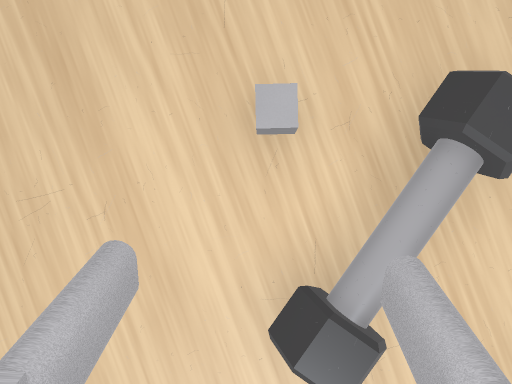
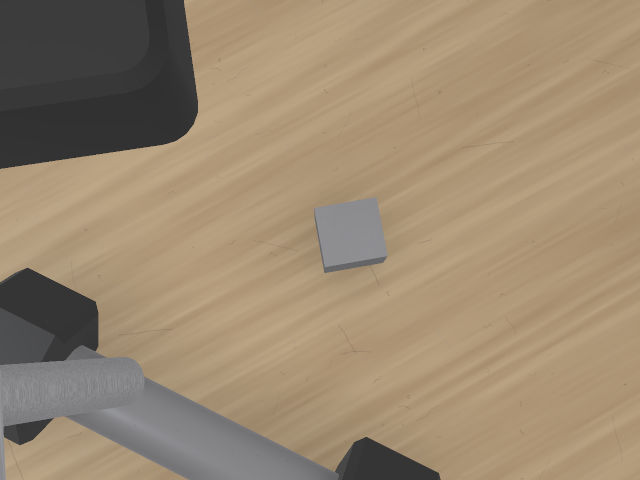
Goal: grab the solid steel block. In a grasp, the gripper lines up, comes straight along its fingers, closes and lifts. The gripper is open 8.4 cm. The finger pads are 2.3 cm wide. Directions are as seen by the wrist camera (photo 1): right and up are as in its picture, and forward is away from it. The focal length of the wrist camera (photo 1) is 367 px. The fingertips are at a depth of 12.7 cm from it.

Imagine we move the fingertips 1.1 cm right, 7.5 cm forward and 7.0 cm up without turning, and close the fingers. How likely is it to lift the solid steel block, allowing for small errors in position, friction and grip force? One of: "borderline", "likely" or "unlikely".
likely

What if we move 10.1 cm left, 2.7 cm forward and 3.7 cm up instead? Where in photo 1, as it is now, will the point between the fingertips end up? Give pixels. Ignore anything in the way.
(17, 172)

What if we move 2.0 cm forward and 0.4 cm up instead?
(259, 254)
